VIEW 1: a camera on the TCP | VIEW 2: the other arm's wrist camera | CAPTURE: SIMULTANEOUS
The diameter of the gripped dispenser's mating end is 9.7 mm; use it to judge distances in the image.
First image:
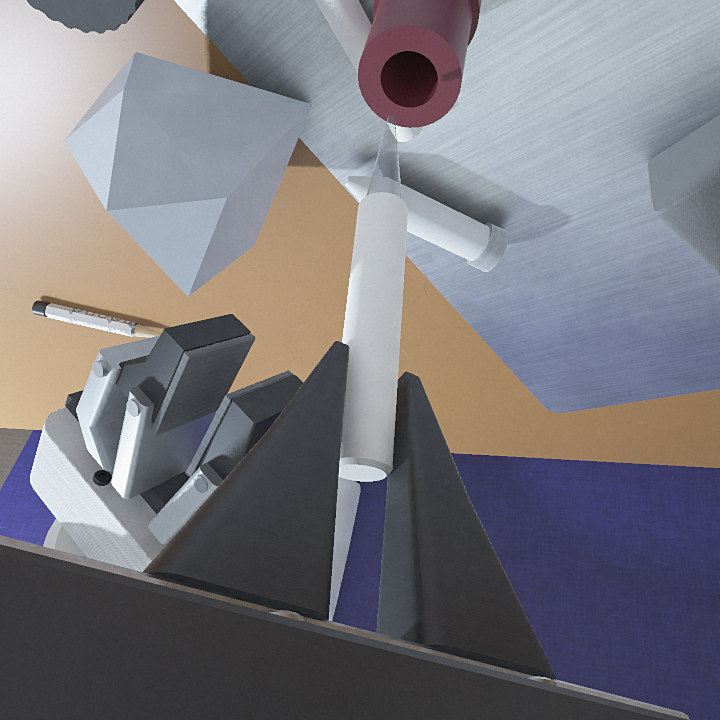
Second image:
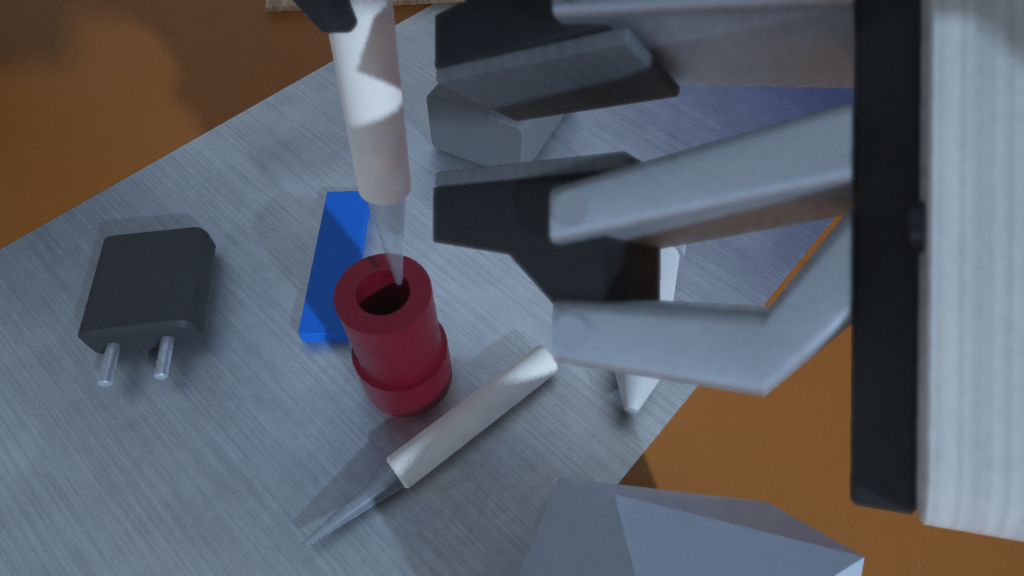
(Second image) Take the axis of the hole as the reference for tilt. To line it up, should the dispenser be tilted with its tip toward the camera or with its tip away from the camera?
Tilt it 5° with its tip away from the camera.
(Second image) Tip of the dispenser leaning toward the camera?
Yes
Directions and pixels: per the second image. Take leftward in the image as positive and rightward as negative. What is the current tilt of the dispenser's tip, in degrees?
4°
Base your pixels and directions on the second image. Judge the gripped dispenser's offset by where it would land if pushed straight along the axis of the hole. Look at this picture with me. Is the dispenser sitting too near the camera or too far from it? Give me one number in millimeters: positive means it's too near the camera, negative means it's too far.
+4.2 mm
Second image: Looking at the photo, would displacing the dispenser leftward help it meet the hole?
Yes
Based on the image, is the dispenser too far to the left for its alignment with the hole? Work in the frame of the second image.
No
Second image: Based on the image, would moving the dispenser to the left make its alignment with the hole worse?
No
